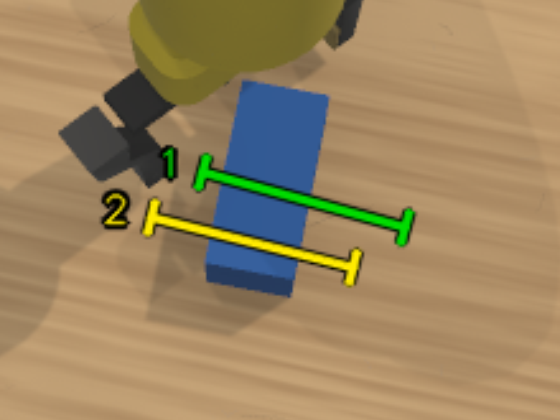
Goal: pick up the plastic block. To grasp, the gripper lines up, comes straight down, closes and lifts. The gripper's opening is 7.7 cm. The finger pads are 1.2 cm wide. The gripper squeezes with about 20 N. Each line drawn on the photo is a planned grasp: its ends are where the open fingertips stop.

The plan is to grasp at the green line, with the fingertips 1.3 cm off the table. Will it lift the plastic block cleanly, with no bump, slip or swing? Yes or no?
Yes
